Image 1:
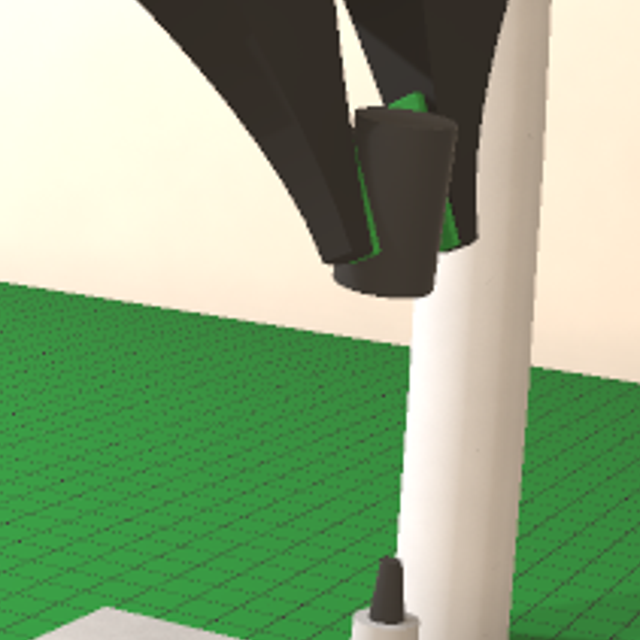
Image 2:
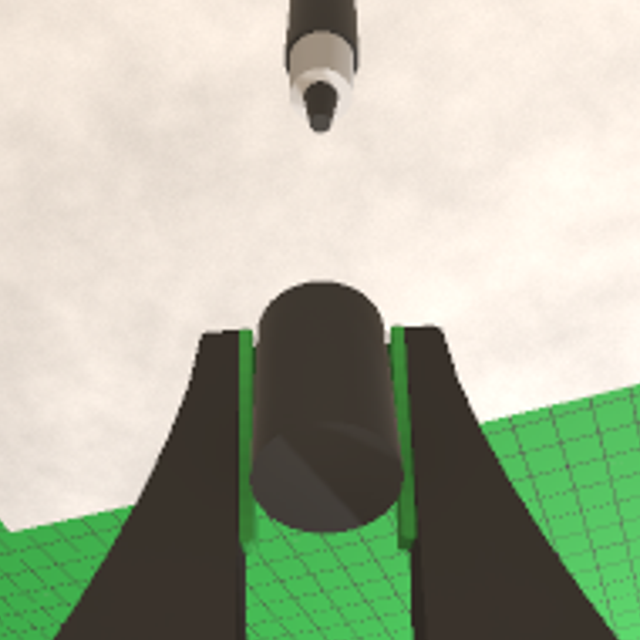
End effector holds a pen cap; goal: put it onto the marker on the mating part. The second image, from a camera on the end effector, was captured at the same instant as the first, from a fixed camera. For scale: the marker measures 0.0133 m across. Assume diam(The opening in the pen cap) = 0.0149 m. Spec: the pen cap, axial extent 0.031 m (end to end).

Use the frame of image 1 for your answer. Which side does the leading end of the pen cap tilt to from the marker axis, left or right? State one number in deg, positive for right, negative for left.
-3

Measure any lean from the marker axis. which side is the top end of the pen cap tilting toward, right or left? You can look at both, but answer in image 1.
right

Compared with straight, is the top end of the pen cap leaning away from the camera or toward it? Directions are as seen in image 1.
Toward

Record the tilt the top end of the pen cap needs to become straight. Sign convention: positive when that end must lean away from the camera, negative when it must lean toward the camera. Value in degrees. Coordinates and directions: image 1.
6°

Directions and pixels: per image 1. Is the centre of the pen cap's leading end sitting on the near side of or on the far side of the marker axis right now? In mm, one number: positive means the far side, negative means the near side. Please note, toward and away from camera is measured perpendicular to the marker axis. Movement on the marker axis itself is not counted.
5

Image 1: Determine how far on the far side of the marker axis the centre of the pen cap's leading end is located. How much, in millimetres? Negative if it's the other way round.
5

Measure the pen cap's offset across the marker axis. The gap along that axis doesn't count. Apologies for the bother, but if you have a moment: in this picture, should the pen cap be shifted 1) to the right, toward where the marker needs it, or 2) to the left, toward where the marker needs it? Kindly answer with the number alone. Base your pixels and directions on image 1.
1

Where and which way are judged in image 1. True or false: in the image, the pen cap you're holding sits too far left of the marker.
True
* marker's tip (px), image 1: [391, 560]
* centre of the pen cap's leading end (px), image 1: [382, 284]
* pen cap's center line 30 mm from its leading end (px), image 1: [405, 121]
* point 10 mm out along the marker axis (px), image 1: [396, 506]
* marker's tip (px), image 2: [320, 123]
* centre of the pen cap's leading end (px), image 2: [320, 334]
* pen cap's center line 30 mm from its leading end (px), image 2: [326, 477]
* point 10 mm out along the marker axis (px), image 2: [319, 151]
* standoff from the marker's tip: 49 mm
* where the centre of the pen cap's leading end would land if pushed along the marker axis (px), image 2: [323, 158]
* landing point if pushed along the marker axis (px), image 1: [361, 550]
